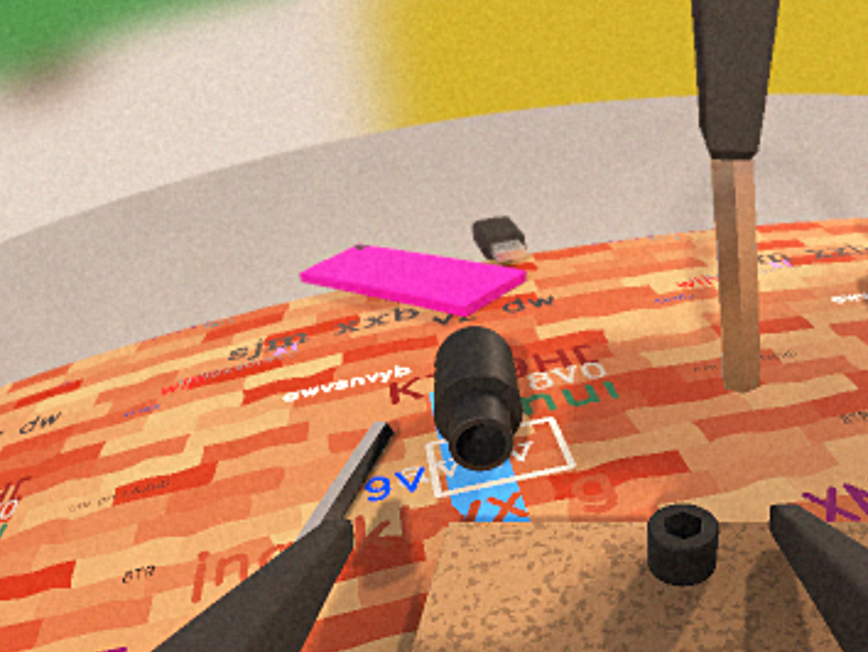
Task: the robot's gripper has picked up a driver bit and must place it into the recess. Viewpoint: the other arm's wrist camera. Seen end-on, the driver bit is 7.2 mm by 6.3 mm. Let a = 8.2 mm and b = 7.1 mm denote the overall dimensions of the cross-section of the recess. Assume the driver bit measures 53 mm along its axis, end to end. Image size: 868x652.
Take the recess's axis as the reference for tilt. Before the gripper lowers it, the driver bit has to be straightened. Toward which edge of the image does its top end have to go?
Right
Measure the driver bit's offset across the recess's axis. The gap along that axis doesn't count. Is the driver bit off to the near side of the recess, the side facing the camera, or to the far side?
far
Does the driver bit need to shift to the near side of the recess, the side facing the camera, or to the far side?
near
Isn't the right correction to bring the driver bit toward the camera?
Yes
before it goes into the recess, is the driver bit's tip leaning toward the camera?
no
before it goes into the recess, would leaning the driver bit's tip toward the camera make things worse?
no
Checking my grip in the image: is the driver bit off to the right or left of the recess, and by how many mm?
Right, 9 mm
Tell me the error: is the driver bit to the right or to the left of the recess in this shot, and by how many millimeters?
To the right, 9 millimeters
